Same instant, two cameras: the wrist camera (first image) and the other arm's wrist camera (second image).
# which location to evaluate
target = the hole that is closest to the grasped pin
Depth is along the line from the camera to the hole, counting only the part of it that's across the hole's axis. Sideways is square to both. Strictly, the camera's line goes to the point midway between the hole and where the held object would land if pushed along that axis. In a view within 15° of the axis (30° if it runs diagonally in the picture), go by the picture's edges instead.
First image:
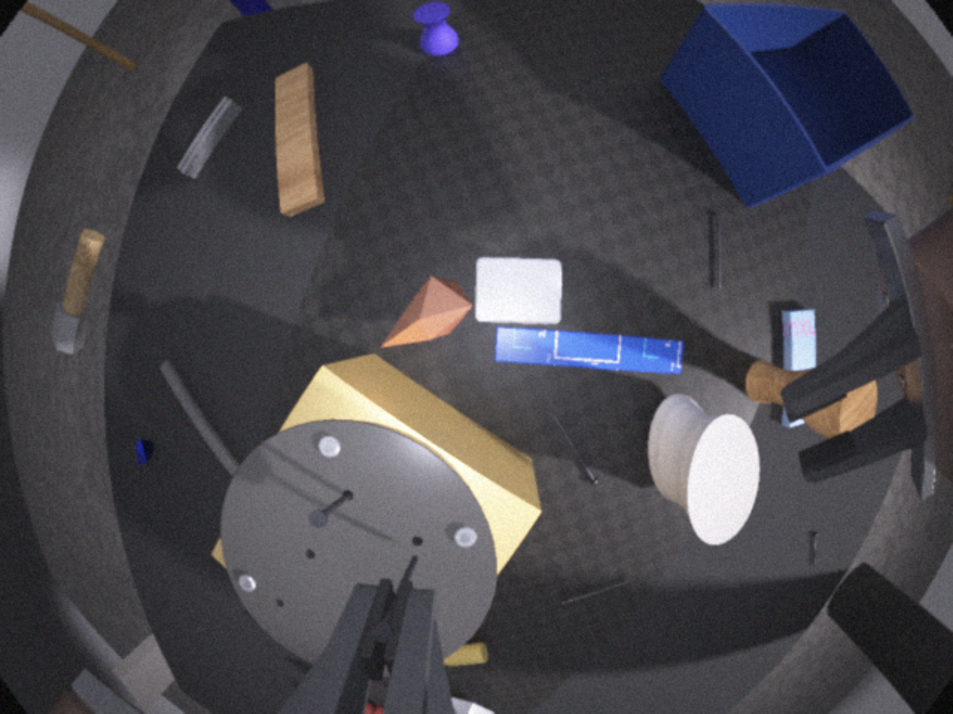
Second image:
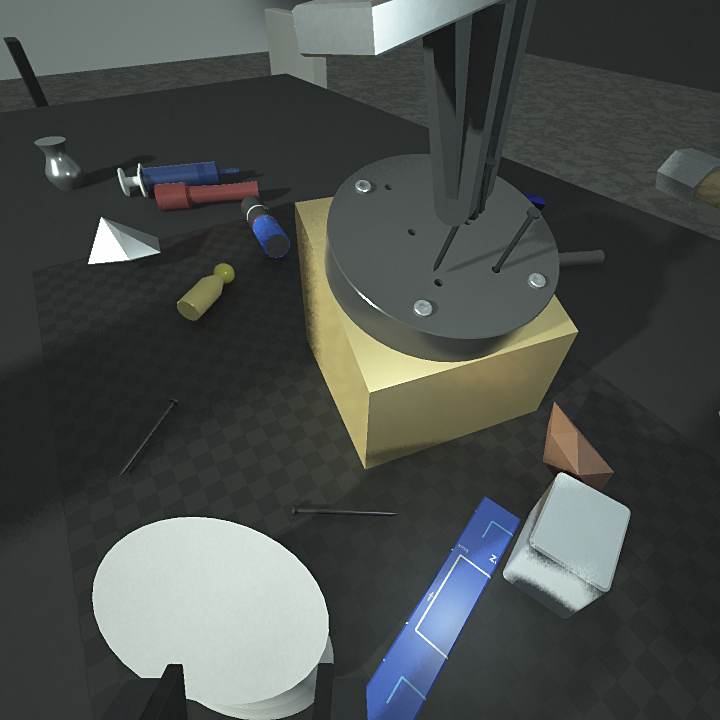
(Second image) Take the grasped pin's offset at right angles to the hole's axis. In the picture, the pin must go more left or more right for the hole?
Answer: More right

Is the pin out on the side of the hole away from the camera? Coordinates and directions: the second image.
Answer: Yes

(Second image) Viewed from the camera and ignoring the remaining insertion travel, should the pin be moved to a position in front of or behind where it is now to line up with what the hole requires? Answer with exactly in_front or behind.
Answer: in_front

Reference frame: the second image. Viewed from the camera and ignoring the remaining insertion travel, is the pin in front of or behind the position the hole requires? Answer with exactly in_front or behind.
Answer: behind

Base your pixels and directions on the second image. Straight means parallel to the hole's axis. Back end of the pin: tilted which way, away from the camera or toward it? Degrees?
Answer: Away from the camera, 6°

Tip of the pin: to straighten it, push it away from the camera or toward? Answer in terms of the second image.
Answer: Away
